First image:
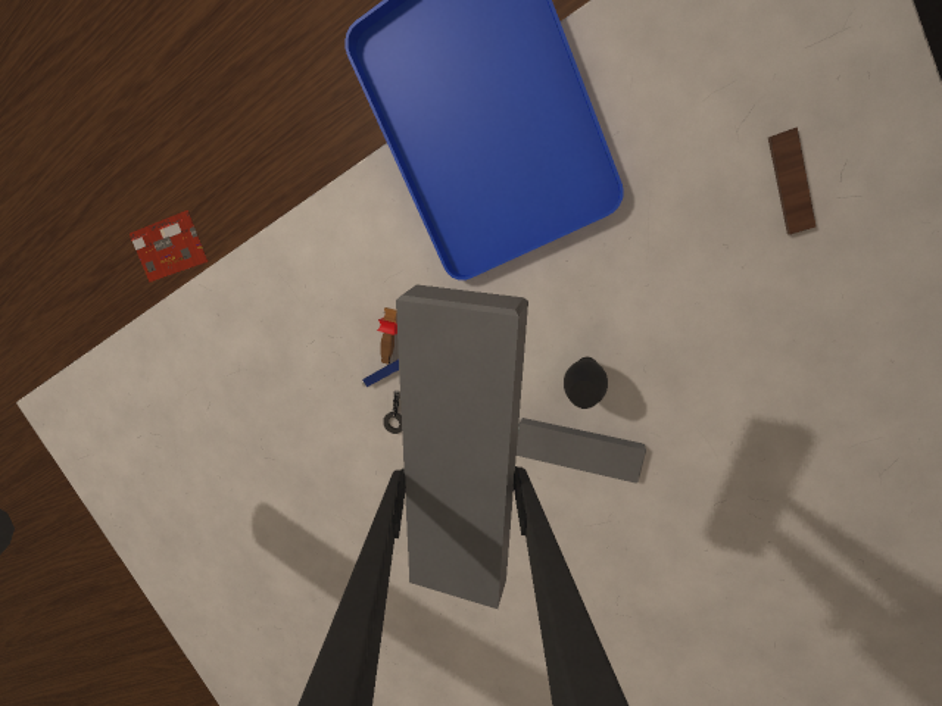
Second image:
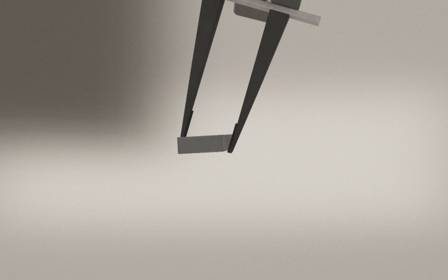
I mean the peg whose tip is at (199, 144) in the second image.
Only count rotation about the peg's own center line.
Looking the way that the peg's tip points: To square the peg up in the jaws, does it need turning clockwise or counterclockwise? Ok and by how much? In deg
Counterclockwise, 19°
